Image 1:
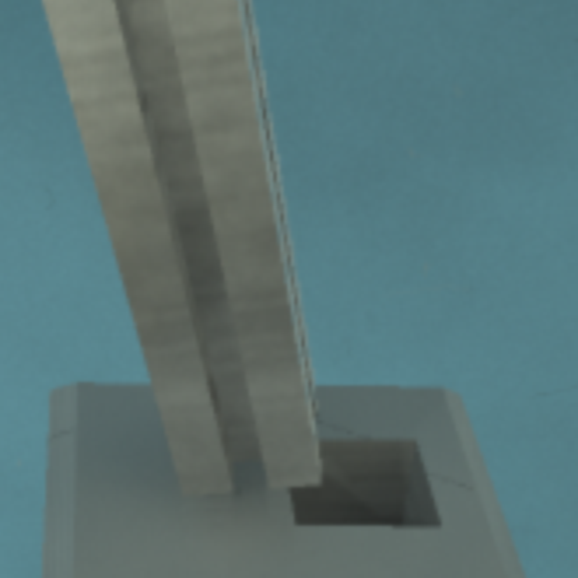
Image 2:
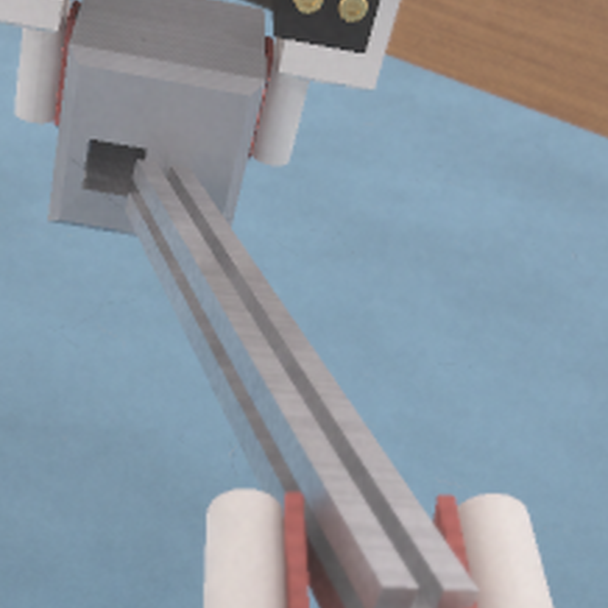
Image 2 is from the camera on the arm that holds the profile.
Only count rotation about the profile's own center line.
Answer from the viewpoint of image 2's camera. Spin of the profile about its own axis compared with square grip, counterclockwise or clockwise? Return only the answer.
Clockwise

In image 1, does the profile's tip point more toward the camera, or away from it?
Away

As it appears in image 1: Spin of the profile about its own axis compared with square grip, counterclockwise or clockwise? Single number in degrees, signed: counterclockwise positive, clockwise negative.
-14

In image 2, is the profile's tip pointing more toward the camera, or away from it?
Away
